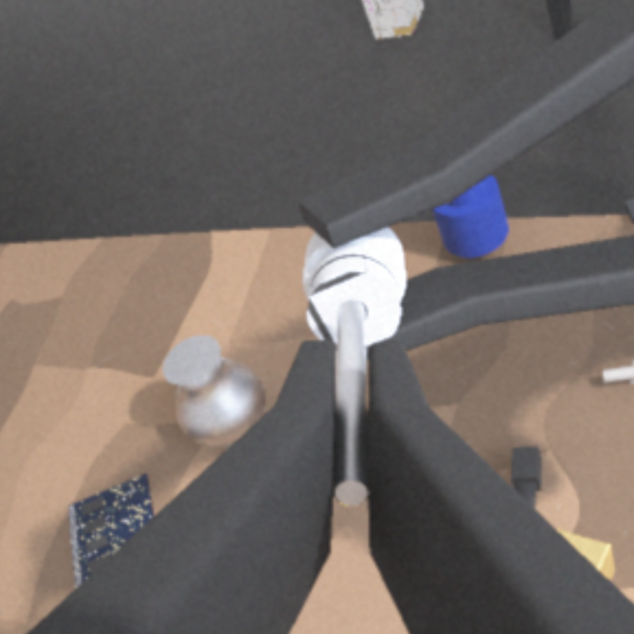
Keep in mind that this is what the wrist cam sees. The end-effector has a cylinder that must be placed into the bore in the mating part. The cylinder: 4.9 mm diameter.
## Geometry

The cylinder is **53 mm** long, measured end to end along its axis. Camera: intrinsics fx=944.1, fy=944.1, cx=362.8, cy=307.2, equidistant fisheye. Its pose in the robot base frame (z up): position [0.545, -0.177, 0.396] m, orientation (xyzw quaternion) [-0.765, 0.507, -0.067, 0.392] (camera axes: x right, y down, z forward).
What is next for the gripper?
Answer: Shift the cylinder 1 mm right and 4 mm away from the camera. Then push it straight in.

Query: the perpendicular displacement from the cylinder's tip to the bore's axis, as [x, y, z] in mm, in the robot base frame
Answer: [-1.3, 0.0, -3.5]

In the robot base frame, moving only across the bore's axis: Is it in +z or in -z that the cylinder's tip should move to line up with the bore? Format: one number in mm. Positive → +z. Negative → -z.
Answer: -4

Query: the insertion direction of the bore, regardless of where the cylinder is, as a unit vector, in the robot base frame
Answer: [0.78, 0.56, -0.29]
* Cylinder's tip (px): [350, 310]
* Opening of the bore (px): [353, 312]
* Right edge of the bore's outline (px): [368, 312]
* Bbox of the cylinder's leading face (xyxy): [337, 297, 364, 322]
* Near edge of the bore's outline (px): [353, 299]
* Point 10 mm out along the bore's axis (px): [353, 339]
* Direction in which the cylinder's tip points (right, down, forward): [-0.01, -0.46, 0.89]
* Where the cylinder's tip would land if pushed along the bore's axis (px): [351, 295]
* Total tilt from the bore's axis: 1°
